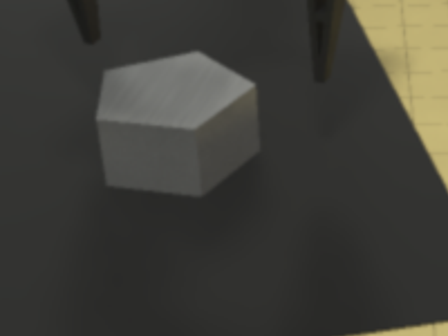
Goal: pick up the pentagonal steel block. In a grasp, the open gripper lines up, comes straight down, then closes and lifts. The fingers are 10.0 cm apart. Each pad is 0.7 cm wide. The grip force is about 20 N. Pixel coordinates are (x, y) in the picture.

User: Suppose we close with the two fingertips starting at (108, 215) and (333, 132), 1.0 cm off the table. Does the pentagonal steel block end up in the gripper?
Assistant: No
